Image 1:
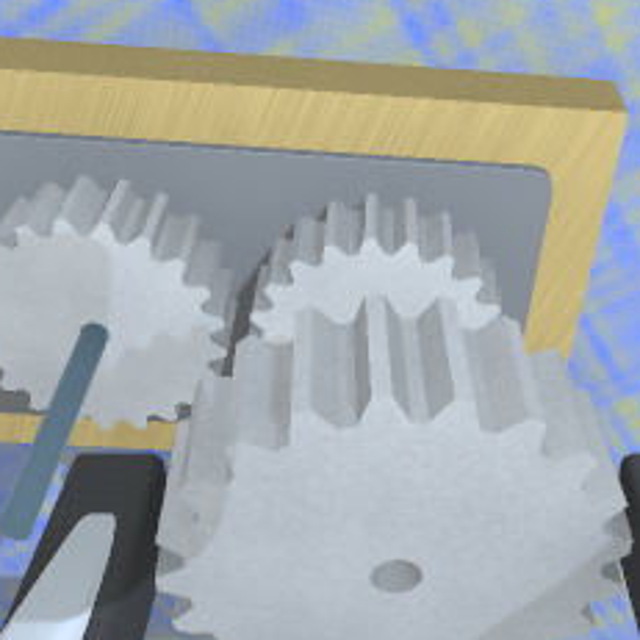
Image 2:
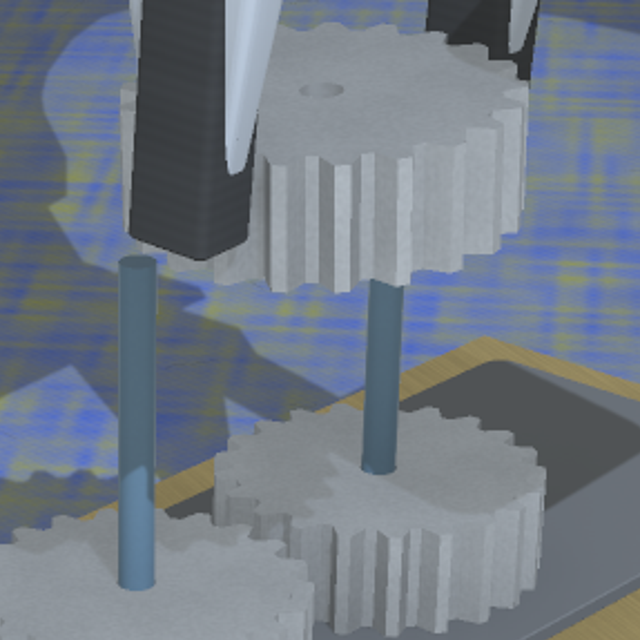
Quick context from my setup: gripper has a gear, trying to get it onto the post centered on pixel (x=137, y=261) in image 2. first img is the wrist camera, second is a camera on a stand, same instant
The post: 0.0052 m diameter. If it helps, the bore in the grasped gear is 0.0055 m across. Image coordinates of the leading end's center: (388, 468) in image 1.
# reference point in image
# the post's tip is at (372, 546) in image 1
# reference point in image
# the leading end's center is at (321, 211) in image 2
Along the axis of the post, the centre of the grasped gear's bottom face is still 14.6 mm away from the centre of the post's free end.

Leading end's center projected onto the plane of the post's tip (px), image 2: (317, 320)

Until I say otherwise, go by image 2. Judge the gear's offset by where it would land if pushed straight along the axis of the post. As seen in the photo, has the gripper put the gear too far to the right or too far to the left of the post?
It has put it too far to the right.

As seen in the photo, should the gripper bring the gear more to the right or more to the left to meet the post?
It should bring it more to the left.
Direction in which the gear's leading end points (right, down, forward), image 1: [-0.06, -0.62, 0.78]

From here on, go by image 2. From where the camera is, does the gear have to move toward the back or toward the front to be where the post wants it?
back

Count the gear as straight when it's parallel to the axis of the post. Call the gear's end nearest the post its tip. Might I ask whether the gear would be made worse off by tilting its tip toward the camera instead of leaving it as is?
No
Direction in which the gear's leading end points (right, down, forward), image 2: [0.07, 0.86, 0.51]
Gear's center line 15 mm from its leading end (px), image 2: (321, 98)
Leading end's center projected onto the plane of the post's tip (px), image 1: (388, 388)

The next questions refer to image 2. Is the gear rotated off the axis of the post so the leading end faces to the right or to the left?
Right
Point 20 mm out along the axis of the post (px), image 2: (138, 118)
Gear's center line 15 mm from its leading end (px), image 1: (395, 568)

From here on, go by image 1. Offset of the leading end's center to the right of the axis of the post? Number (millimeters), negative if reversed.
1.9

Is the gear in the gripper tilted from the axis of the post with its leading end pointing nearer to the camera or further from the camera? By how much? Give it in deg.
Further, 0.4°
